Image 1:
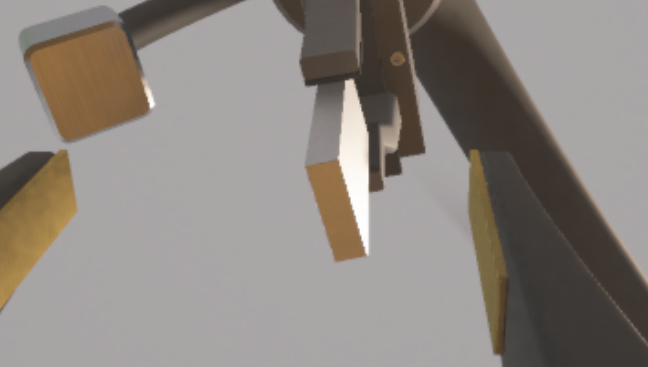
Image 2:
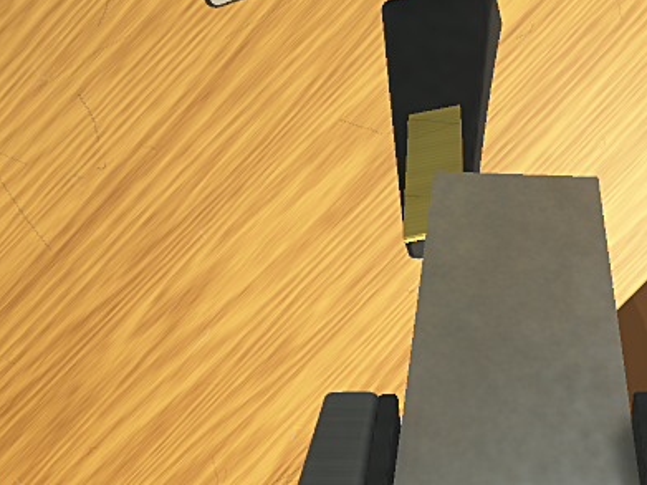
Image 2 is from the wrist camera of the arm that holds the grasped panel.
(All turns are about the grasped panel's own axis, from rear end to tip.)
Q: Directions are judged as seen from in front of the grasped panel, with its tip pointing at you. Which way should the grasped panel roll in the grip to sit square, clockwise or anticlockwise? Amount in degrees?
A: 3° clockwise
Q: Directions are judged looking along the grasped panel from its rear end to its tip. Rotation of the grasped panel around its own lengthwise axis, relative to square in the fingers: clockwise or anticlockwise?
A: Clockwise
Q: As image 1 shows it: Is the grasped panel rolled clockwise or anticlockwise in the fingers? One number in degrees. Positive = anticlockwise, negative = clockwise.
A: 3
